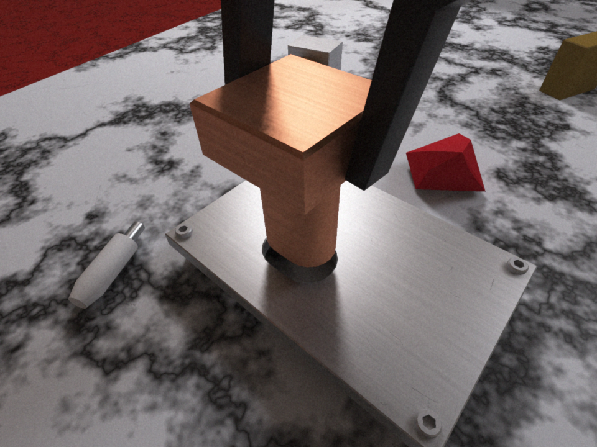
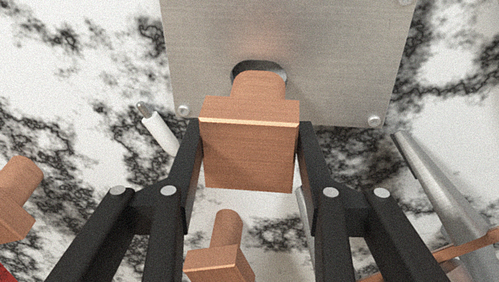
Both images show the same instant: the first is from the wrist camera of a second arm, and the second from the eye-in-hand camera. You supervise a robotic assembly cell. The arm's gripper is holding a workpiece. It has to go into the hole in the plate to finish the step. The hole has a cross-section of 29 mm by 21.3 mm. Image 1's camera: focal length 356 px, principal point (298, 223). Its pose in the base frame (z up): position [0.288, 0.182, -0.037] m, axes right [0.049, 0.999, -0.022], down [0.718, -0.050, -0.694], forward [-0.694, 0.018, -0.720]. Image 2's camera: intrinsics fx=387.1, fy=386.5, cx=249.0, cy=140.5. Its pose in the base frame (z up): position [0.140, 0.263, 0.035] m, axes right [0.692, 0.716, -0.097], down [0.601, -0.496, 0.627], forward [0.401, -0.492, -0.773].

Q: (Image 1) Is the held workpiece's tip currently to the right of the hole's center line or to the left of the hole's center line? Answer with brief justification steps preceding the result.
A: Tip at (300, 240), hole at (299, 252)
Gap along the axis ≈ 7.5 mm
Pushed straight in, it lands at (301, 253)
Its miss has a component of 1.8 px to the right
Scale that way ≈ 2.71 px/mm
Offset = 1.8 / 2.71 = 0.7 mm
=> Right
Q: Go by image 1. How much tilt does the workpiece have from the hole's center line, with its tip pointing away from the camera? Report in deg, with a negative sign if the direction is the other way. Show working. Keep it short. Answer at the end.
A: Tip at (300, 240)
50 mm back along its center line: (296, 110)
If it were straight, that would be at (297, 110)
The difference has a component of 0.2 px nearer to the camera
At about 1.97 px/mm, that's 0.2 / 1.97 = 0.1 mm
Its tail end leans asin(0.1 / 50) = 0° that way
=> 0
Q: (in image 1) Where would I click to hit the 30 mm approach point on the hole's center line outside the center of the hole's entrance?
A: (297, 190)
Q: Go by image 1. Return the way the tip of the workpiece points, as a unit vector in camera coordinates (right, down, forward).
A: [0.03, 0.69, 0.72]
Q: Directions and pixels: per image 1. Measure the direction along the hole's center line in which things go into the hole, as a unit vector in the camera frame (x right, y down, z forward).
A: [0.02, 0.69, 0.72]
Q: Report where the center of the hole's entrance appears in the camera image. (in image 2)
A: (258, 79)
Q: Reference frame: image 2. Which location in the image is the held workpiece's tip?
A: (259, 87)
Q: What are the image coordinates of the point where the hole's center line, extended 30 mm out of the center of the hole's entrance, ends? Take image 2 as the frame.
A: (253, 112)
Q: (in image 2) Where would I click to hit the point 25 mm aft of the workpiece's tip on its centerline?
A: (254, 116)
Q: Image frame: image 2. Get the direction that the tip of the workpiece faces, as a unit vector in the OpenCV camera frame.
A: [0.10, -0.63, 0.77]
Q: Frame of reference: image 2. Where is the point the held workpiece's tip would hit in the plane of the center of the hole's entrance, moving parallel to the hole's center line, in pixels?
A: (260, 79)
